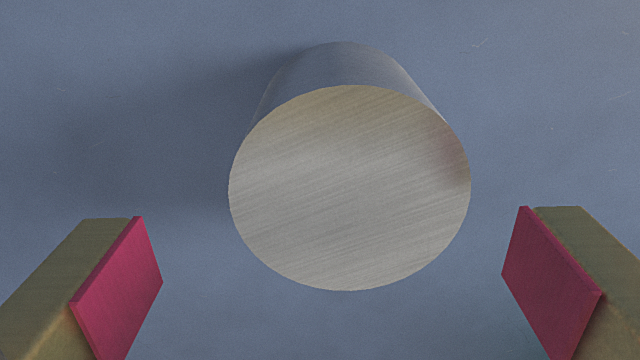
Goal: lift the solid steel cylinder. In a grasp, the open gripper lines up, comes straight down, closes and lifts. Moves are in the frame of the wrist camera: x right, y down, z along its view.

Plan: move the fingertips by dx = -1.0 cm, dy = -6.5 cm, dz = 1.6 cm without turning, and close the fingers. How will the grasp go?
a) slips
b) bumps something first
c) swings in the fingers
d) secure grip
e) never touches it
e

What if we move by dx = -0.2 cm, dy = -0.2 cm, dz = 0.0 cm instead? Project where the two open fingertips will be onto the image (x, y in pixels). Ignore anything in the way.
(144, 242) and (498, 234)

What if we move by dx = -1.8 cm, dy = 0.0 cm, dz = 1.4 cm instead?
(112, 240) and (417, 233)
